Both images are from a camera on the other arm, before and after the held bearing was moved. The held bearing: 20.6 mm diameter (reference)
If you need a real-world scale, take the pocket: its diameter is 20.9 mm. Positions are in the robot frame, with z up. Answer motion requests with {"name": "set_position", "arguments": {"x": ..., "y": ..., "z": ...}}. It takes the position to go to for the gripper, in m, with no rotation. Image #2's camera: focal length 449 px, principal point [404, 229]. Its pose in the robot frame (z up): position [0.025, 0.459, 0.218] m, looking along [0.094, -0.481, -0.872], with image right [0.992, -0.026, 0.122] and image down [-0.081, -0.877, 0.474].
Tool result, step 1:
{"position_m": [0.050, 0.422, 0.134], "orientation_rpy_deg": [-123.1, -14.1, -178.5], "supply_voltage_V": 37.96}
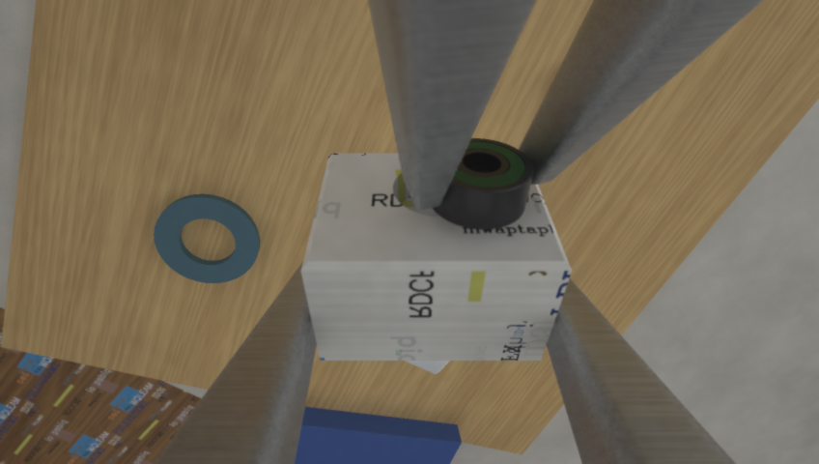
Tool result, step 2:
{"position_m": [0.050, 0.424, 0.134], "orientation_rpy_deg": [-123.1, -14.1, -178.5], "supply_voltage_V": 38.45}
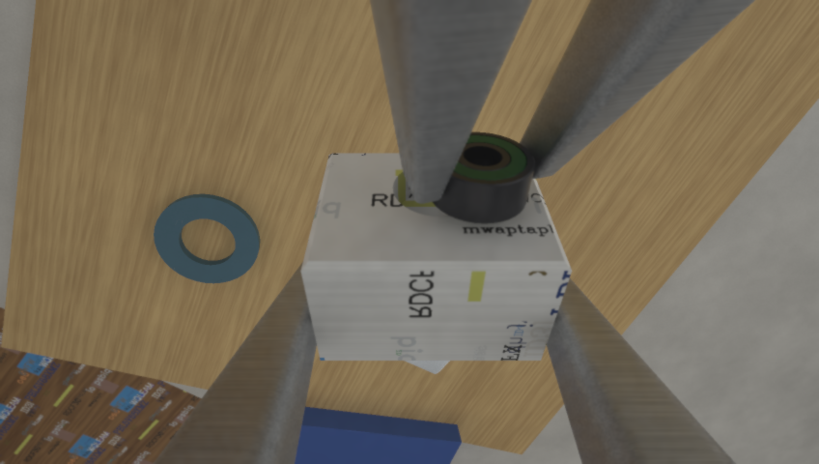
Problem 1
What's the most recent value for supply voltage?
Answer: 38.45 V
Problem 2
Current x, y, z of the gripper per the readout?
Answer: [0.050, 0.424, 0.134]
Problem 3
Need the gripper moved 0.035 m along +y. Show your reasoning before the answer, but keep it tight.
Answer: Now at [0.050, 0.424, 0.134]
Move by [0.000, 0.035, 0.000]
x: 0.050 + 0.000 = 0.050
y: 0.424 + 0.035 = 0.459
z: 0.134 + 0.000 = 0.134
Answer: {"name": "set_position", "arguments": {"x": 0.050, "y": 0.459, "z": 0.134}}
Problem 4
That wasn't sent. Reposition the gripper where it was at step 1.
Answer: {"name": "set_position", "arguments": {"x": 0.050, "y": 0.422, "z": 0.134}}
